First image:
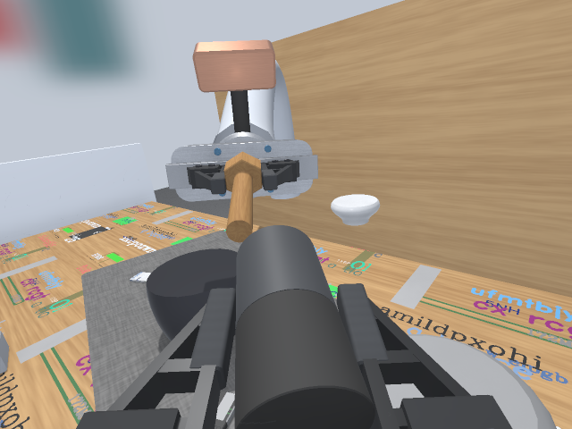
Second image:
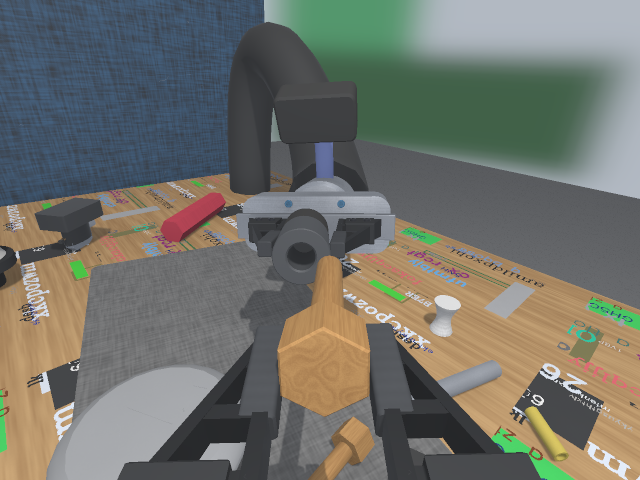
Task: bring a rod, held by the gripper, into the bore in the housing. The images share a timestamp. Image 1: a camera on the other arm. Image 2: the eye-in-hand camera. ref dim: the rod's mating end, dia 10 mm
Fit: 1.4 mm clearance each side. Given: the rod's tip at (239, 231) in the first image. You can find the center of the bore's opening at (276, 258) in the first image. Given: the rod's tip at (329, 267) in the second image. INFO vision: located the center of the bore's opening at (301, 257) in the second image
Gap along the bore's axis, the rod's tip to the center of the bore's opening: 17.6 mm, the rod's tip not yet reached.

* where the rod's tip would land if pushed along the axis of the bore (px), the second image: (328, 254)
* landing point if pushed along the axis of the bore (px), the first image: (239, 259)
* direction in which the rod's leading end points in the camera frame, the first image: [0.10, 0.49, -0.87]
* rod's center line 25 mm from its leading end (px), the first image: (241, 202)
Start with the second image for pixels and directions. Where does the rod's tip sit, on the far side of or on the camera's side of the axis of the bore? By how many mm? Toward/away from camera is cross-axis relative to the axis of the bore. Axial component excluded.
2.1 mm to the camera's side
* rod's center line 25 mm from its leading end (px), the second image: (328, 293)
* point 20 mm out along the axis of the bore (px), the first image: (271, 227)
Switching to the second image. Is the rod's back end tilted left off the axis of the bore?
yes
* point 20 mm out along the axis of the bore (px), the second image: (298, 273)
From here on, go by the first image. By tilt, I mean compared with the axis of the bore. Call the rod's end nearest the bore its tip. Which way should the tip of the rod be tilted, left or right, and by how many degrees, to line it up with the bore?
Right, 2 degrees
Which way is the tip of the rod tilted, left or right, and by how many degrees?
Left, 2 degrees
